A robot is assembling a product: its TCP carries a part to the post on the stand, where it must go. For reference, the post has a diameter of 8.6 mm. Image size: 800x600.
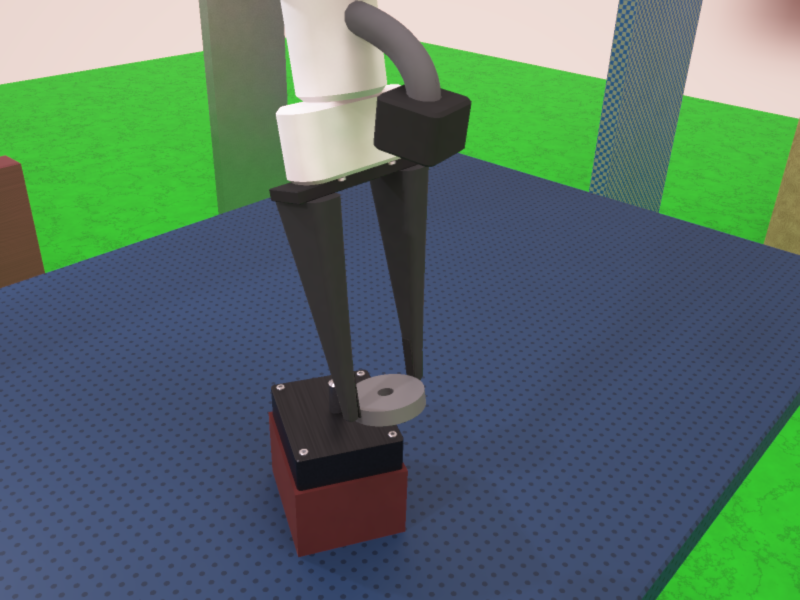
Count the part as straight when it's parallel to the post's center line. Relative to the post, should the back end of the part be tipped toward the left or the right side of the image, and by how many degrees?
Toward the right side, 8 degrees

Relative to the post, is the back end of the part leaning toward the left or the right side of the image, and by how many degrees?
Toward the left side, 8 degrees

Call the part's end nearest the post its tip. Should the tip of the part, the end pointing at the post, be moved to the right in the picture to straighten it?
No

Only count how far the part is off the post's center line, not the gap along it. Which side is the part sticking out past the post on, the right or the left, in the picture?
right

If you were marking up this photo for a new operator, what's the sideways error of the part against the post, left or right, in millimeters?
Right, 29.1 mm

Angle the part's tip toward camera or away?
away

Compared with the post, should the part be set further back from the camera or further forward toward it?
Further back

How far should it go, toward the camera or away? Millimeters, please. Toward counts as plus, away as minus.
-30.5 mm

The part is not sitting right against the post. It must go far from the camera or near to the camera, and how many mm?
Far from the camera, by 30.5 mm.
